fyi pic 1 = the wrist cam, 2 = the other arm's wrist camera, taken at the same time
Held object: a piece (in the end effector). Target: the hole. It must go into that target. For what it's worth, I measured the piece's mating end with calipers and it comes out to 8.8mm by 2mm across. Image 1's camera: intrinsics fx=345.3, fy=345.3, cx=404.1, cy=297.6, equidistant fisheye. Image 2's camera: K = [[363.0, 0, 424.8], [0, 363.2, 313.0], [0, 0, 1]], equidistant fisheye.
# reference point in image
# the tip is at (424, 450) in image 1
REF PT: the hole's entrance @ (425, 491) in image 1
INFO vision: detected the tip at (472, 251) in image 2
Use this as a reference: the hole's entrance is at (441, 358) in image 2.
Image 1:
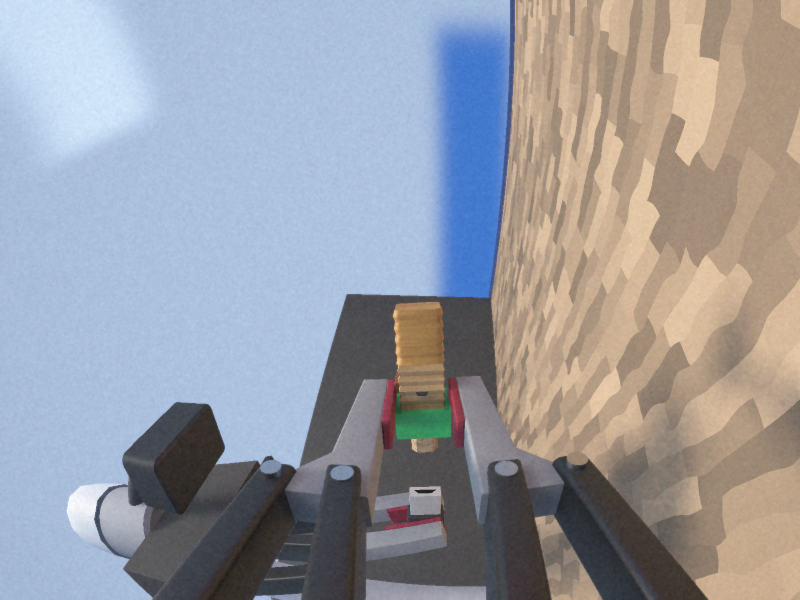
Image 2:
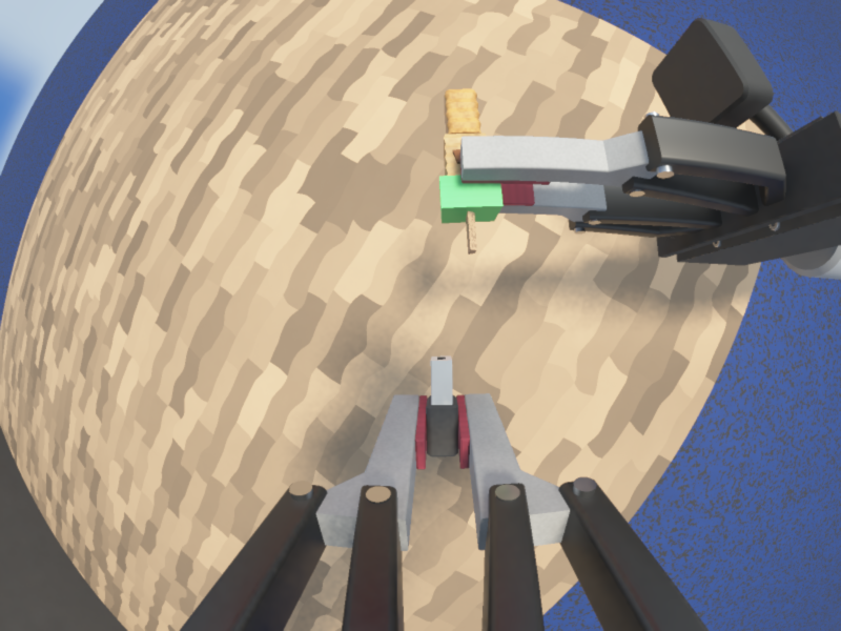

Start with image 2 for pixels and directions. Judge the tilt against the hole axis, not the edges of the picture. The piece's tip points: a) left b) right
b

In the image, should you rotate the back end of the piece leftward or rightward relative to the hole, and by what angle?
Rightward, 2°

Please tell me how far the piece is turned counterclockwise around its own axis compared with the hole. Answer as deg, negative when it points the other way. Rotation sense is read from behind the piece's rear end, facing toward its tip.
0

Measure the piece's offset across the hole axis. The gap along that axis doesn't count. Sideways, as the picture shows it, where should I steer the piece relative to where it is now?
Further left

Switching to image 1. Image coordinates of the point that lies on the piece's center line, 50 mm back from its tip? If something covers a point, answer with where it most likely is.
(417, 309)

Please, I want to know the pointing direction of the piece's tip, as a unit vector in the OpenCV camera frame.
[0.06, 0.98, 0.19]

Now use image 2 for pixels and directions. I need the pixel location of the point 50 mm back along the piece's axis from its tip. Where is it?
(459, 102)

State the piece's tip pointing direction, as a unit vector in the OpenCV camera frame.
[0.05, 1.00, -0.01]

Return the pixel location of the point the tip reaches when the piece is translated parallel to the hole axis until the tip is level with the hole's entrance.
(475, 357)

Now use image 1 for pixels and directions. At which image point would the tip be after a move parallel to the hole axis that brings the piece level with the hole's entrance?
(425, 507)
